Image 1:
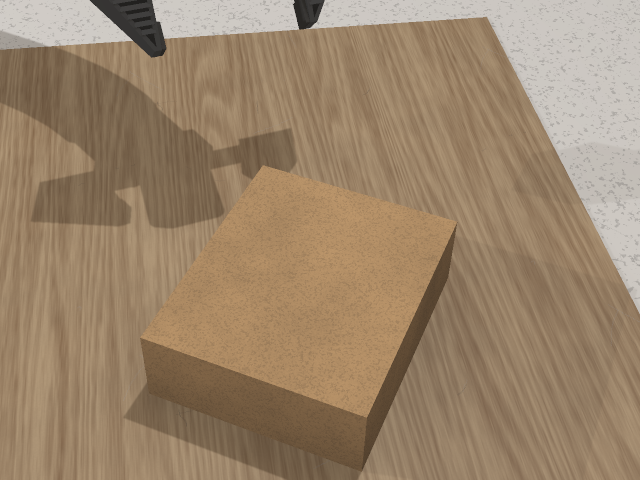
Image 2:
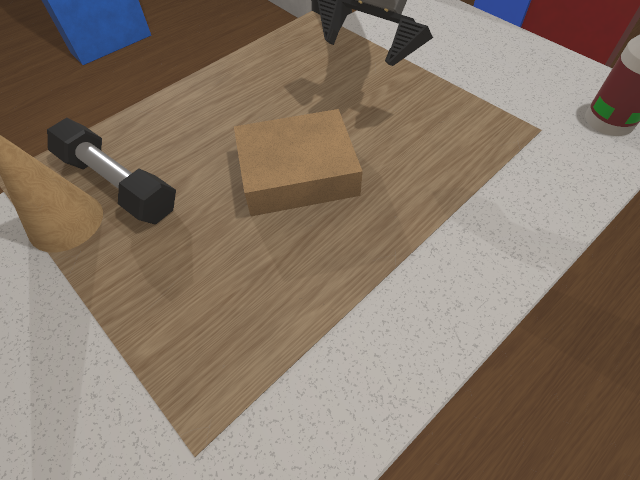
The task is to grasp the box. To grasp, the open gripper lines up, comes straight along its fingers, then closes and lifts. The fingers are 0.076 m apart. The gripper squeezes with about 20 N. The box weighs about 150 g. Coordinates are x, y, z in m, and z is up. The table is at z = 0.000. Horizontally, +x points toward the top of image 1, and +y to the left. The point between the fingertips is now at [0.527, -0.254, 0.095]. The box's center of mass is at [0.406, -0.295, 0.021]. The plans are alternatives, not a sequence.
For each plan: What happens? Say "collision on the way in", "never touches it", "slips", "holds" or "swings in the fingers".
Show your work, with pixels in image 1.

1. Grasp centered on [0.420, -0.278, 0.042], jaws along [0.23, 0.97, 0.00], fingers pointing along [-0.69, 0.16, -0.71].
Open fingertips: [200, 240] and [350, 268]
Their height above the table: 0.042 m
Way in: a finger hits the box at [358, 256].
Answer: collision on the way in

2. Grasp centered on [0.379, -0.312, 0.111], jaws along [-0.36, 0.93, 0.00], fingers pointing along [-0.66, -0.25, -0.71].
Open fingertips: [264, 229] and [434, 188]
Their height above the table: 0.111 m
Way in: clear.
Between the pads: nothing. They close 0.090 m to the side of it.
Answer: never touches it
